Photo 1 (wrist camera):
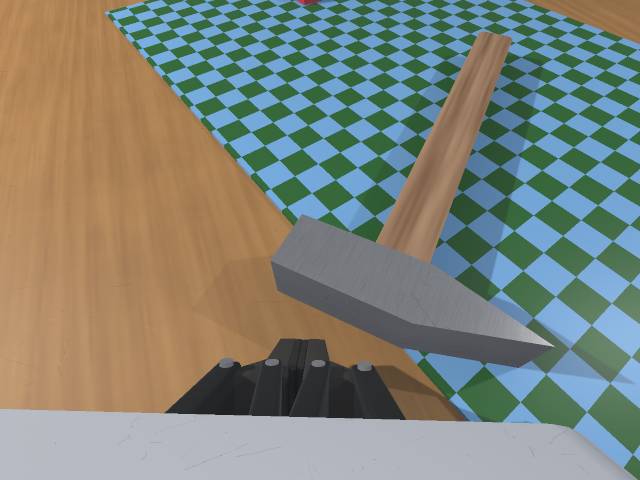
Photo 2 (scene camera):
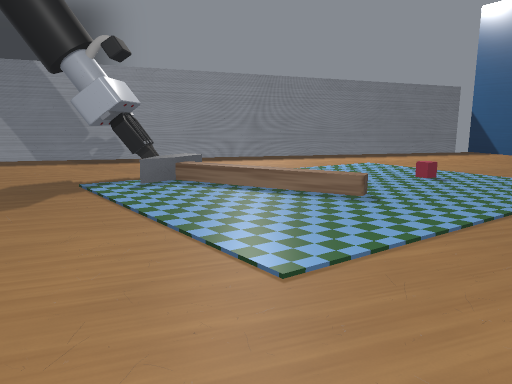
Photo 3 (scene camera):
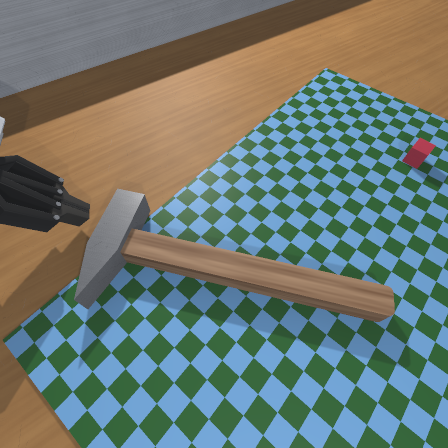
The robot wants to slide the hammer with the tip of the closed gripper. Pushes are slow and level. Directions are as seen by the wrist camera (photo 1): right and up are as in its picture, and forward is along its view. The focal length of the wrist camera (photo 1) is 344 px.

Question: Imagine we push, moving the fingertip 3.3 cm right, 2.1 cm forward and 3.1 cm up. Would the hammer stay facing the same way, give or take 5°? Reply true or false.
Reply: true
